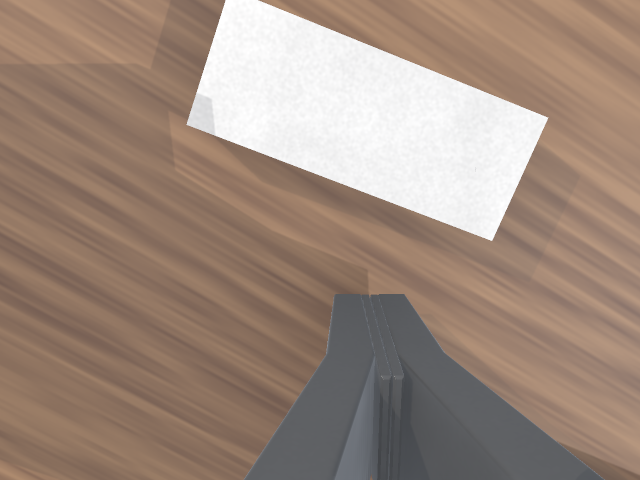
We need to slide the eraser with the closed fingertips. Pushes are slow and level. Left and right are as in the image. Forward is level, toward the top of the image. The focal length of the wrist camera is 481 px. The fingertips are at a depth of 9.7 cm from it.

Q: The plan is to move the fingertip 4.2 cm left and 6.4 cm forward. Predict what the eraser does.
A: It slides, and turns clockwise by about 25° (seen from above).

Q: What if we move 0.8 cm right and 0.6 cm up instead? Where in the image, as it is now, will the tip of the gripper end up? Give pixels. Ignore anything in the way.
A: (416, 358)

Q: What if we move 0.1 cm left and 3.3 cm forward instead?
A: (367, 180)

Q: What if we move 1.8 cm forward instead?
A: (372, 256)
